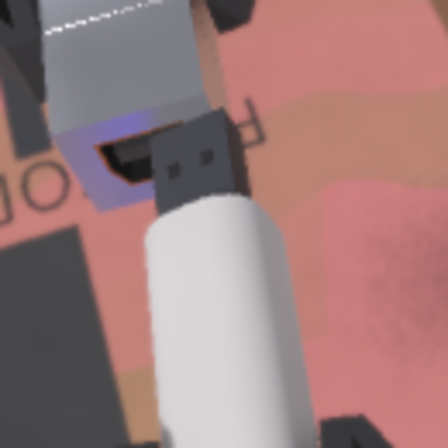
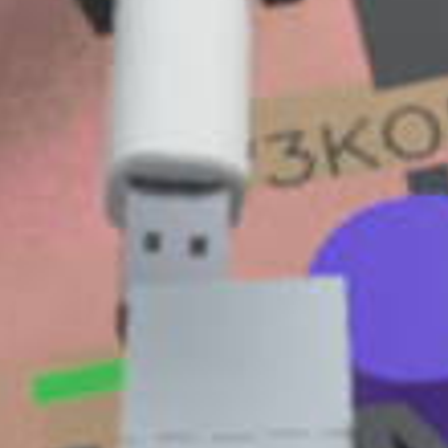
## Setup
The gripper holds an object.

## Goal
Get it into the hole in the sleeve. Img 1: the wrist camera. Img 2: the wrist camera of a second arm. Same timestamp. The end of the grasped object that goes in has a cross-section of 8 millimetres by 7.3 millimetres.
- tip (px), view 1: (202, 141)
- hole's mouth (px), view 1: (149, 156)
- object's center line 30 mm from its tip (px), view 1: (235, 405)
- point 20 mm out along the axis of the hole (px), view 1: (173, 333)
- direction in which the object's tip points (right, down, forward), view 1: [-0.11, -0.70, 0.71]
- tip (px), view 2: (168, 334)
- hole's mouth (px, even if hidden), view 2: (243, 342)
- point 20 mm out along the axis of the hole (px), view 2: (244, 148)
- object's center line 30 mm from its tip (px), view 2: (180, 33)
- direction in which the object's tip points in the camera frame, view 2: [-0.01, 0.75, -0.66]
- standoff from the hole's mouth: 0.5 mm
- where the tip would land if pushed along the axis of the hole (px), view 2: (168, 340)
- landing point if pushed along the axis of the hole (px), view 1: (201, 137)
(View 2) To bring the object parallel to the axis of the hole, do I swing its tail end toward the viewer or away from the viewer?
away
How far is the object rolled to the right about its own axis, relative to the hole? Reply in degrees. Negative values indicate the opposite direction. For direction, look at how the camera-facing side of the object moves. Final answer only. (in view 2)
11.1
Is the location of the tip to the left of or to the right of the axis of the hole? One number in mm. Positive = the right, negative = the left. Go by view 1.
5.4
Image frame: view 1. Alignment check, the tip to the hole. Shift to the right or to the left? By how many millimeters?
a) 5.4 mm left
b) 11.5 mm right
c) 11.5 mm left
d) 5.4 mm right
a
